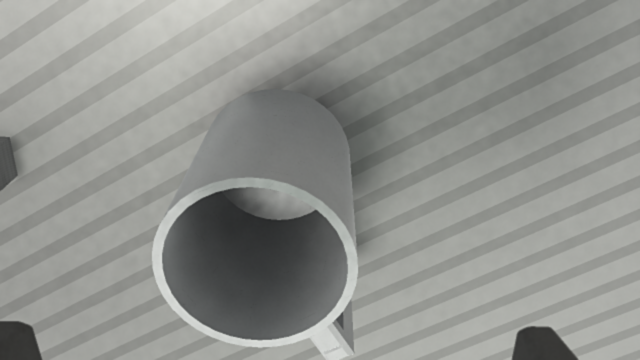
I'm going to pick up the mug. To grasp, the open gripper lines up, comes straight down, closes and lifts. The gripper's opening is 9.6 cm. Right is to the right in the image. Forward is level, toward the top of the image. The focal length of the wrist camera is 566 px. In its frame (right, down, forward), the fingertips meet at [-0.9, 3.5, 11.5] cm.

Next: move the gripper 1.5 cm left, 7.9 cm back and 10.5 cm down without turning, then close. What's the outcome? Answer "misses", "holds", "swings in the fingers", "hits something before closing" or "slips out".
holds

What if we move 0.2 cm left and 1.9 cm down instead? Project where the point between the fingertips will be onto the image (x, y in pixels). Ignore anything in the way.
[272, 294]

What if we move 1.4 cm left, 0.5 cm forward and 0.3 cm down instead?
[207, 323]

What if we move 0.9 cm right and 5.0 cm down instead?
[323, 225]

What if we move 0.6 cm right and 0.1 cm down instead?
[303, 351]

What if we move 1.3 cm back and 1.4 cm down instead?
[281, 349]

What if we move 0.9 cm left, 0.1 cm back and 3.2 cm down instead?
[251, 266]

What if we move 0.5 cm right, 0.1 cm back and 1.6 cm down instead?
[302, 303]
